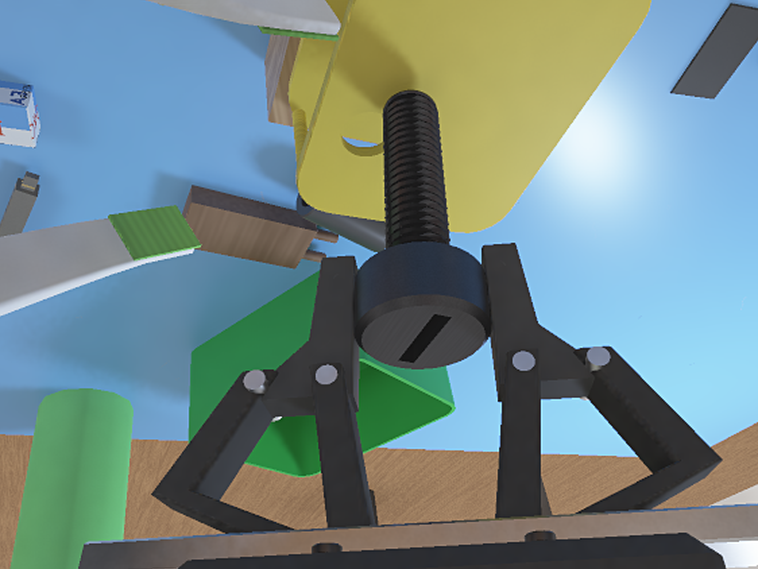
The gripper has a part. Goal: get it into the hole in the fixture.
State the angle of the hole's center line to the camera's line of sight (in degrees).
40 degrees
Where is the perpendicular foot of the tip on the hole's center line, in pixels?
[370, 143]
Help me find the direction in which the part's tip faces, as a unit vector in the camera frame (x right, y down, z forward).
[-0.04, -0.84, 0.54]
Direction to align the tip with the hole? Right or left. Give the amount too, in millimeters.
left, 13.4 mm
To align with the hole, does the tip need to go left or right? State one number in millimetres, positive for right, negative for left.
-13.4
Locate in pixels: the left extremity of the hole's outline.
[341, 141]
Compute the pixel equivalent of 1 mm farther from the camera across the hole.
2.7
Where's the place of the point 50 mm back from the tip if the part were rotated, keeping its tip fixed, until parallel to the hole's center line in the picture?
[443, 244]
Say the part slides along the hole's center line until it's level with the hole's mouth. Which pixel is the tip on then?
[408, 103]
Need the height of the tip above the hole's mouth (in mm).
3.7 mm
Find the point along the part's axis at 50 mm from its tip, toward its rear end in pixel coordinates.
[418, 248]
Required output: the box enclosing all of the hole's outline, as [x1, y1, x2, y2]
[340, 112, 395, 156]
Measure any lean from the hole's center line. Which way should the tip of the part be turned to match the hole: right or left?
Left
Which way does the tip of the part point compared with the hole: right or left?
Right
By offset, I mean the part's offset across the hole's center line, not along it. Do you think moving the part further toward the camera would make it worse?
Yes
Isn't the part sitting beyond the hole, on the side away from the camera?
No
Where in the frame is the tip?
[410, 111]
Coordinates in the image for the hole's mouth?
[368, 135]
